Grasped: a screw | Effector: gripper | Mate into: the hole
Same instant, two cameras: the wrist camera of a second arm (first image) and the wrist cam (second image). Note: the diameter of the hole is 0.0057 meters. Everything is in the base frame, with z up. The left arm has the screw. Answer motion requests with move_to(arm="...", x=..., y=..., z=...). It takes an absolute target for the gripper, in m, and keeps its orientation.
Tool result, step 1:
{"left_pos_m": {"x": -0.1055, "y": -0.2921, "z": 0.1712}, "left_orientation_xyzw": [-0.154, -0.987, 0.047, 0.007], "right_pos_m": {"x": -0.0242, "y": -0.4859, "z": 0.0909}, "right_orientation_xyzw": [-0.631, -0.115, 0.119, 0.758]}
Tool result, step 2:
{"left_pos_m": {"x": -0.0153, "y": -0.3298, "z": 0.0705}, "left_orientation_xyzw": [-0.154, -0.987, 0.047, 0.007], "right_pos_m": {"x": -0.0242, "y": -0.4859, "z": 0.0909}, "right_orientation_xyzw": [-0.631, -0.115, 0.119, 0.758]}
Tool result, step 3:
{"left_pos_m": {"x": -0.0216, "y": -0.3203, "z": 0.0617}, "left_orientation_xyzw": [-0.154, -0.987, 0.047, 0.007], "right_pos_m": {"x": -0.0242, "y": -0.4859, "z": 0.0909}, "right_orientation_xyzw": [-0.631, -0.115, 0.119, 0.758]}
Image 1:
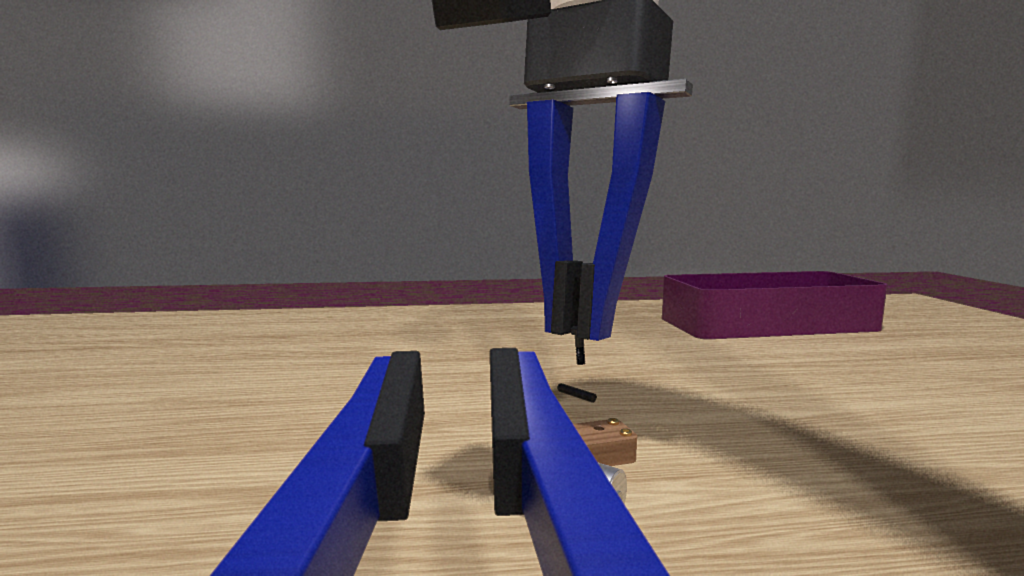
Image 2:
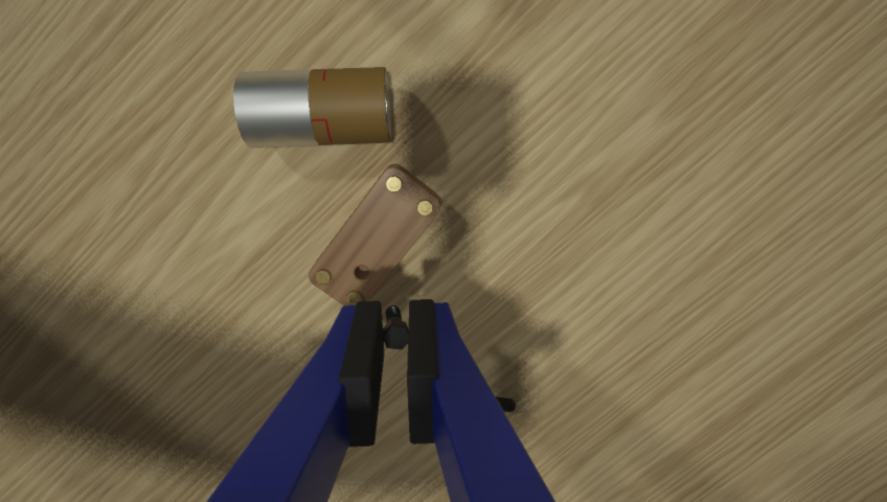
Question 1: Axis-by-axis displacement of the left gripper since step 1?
{"x": 0.0839, "y": -0.0282, "z": -0.1095}

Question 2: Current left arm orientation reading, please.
[-0.154, -0.987, 0.047, 0.007]
